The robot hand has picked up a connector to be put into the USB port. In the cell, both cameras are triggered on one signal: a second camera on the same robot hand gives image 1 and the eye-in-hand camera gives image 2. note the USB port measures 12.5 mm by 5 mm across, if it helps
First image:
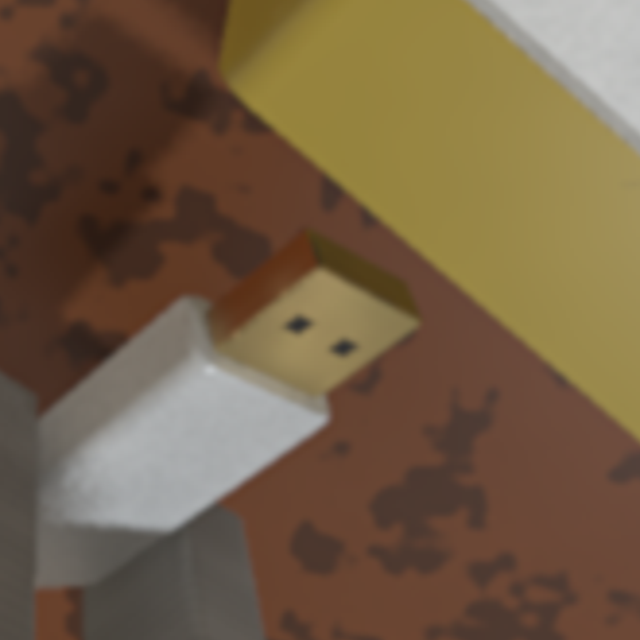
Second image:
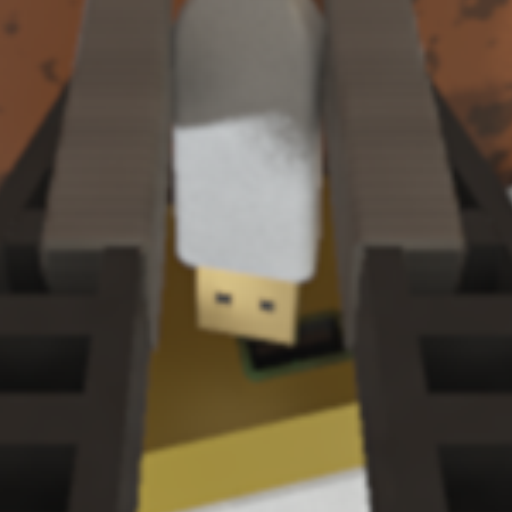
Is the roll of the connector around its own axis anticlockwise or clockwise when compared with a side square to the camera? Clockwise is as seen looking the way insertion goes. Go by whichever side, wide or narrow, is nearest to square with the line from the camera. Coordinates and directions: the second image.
clockwise
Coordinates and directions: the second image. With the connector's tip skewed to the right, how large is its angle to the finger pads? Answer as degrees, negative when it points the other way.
0
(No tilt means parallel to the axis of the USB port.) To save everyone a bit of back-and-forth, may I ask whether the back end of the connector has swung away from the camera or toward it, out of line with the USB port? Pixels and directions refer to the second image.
Away
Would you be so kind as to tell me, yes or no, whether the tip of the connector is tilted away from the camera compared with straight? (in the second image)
No
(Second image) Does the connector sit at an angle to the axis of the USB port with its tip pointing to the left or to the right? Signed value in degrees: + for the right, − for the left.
1
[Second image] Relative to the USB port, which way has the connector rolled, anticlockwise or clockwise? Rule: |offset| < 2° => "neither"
clockwise
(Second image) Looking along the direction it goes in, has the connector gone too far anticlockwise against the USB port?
No
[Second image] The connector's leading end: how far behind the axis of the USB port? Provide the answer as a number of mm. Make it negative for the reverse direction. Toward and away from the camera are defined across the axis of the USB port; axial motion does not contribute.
-1.5
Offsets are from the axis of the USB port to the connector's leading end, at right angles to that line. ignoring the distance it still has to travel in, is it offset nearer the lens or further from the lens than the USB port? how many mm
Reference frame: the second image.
nearer the lens, 1.5 mm
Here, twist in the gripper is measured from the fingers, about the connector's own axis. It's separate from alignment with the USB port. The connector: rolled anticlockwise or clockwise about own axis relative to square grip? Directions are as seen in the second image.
clockwise
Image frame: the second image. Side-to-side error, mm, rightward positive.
-5.9 mm
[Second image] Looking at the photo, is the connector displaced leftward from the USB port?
Yes
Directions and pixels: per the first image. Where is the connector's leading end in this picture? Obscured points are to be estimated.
[366, 274]
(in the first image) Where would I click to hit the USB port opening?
[371, 169]
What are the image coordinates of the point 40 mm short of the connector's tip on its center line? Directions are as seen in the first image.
[56, 513]
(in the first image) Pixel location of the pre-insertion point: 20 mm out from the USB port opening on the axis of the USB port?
[194, 331]
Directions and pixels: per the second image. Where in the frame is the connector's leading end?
[248, 320]
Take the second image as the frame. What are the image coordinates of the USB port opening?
[295, 344]
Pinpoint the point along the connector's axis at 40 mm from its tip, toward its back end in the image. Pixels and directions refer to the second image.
[248, 54]
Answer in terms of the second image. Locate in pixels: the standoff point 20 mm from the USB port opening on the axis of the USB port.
[299, 239]
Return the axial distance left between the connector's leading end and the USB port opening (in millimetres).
6.6 mm
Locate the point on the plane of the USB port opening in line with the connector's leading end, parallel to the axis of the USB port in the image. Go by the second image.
[248, 353]
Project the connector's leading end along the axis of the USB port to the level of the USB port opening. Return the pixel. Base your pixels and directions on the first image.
[430, 219]
